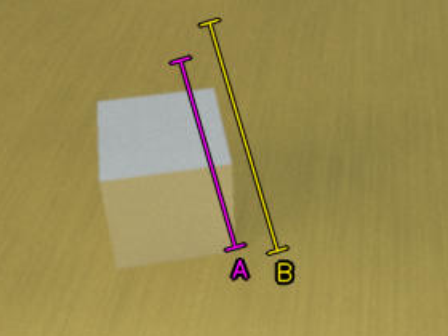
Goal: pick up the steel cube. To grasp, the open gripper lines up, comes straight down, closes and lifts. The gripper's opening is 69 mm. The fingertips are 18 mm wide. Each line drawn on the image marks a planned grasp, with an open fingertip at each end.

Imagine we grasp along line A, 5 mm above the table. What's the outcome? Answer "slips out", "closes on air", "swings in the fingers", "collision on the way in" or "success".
success
